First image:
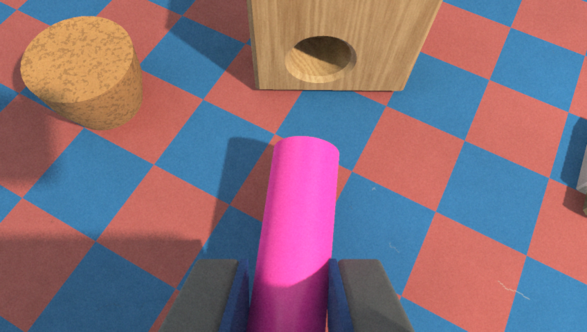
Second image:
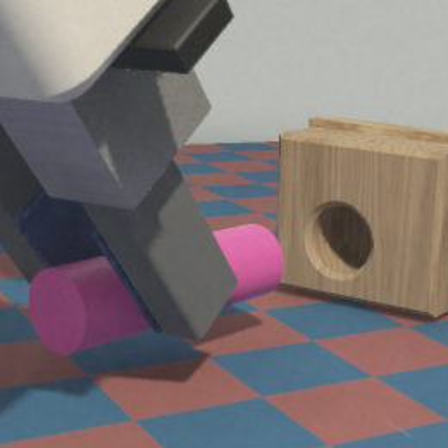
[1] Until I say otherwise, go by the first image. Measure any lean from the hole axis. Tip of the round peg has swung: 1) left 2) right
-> 2
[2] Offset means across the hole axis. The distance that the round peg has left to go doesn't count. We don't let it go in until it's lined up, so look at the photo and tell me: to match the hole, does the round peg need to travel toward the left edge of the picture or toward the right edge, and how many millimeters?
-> Toward the right edge, 5.3 mm
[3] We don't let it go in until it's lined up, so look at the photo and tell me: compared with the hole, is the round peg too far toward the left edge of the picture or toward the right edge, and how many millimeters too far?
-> Toward the left edge, 5.3 mm
